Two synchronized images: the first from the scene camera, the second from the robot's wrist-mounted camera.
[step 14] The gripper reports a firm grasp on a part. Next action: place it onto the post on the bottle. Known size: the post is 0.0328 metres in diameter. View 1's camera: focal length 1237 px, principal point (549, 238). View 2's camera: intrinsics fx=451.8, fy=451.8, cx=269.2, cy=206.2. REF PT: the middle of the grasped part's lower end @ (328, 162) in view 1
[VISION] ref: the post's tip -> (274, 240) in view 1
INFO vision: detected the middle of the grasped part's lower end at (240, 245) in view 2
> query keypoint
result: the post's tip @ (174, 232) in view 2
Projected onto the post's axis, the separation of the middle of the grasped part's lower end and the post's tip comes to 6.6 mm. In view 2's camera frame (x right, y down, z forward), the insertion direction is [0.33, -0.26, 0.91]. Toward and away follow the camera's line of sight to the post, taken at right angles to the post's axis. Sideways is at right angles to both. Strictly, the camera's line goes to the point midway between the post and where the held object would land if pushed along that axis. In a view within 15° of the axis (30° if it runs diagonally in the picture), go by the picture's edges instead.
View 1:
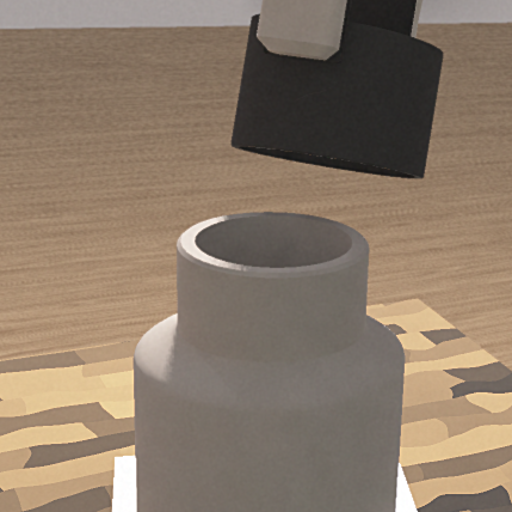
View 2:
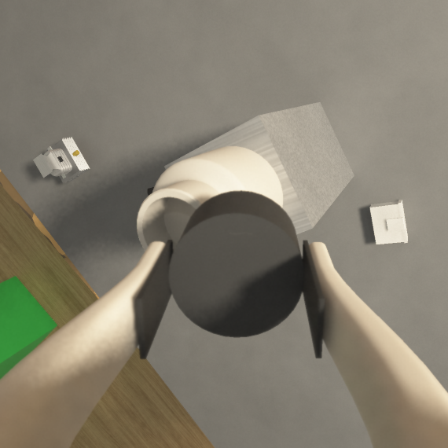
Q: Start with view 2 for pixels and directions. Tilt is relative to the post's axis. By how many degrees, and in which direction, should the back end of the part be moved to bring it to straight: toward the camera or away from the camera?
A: 16°, away from the camera
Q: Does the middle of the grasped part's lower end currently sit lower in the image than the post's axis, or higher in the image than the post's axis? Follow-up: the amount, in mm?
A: 16.8 mm lower
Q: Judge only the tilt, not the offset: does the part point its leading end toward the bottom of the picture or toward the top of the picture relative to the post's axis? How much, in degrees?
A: 13 degrees up
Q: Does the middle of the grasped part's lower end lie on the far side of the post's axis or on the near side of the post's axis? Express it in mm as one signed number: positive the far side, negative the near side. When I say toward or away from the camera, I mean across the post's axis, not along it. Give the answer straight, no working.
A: -23.4
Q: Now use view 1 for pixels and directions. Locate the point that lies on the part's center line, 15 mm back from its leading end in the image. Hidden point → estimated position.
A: (340, 86)
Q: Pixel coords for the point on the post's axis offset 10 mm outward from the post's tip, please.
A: (275, 185)
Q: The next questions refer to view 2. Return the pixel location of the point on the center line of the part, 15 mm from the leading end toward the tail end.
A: (238, 263)
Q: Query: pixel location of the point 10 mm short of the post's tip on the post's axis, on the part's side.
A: (159, 241)
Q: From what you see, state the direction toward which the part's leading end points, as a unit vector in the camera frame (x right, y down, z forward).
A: [-0.02, -0.28, 0.96]
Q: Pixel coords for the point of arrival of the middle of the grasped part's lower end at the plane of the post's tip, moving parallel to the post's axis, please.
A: (247, 238)
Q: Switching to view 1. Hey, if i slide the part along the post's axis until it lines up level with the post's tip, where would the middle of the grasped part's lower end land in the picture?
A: (327, 195)
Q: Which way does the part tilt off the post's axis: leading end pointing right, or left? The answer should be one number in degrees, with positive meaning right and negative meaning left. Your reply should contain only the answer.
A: -8
